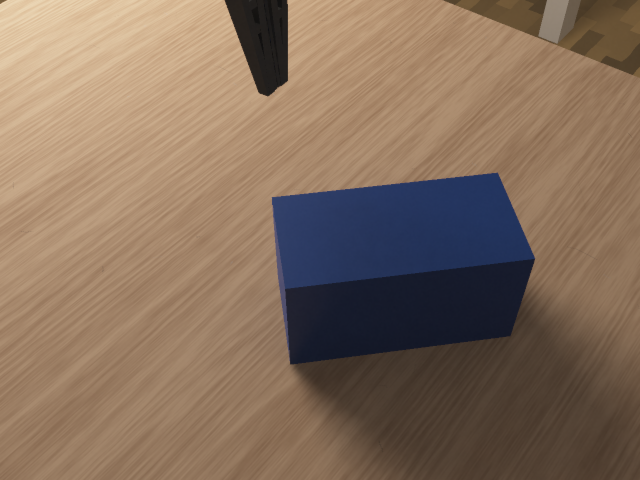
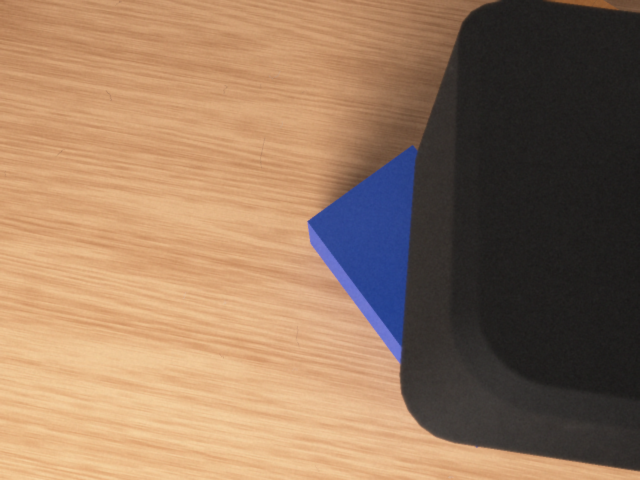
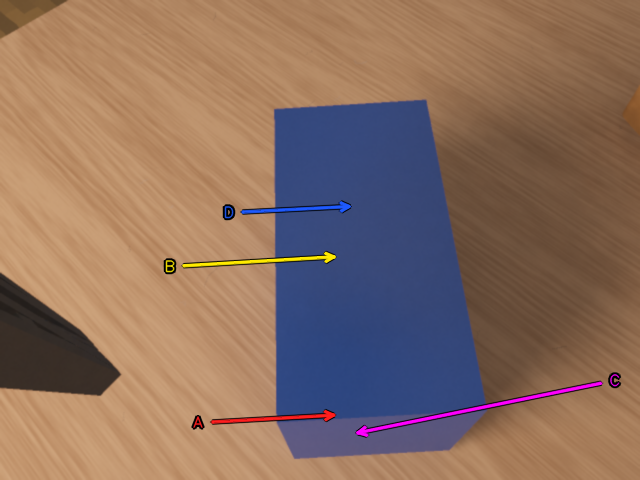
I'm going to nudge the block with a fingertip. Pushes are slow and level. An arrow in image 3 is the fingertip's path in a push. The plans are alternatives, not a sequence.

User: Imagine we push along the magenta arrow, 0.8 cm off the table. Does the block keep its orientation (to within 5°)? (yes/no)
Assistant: no

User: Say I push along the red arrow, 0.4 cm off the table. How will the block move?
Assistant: It slides, and turns counterclockwise by about 15° (seen from above).
